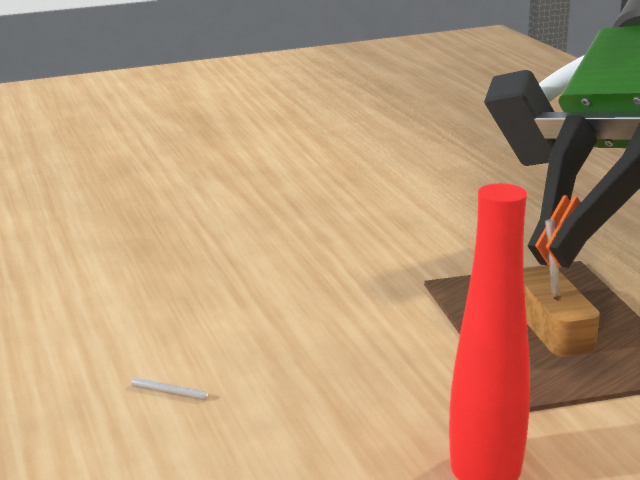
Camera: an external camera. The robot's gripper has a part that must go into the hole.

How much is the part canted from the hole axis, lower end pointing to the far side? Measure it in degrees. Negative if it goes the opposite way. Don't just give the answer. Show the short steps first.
If it were straight, the part would be seen about 62° from end-on
It's seen about 73° from end-on
Its top leans 73 - 62 = 11° to the far side, so its lower end points to the near side
=> -11

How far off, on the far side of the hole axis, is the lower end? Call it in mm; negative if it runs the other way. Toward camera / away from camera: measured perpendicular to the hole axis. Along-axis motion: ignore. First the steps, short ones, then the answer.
Lower end at [556, 296], hole at [558, 298]
Gap along the axis ≈ 0.3 mm
Pushed straight in, it lands at [556, 296]
Its miss has a component of 1.3 px to the far side
Scale that way ≈ 0.84 px/mm
Offset = 1.3 / 0.84 = 1.5 mm
=> 1.5
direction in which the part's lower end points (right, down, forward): [0.13, 0.97, 0.22]
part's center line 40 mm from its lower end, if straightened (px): [562, 230]
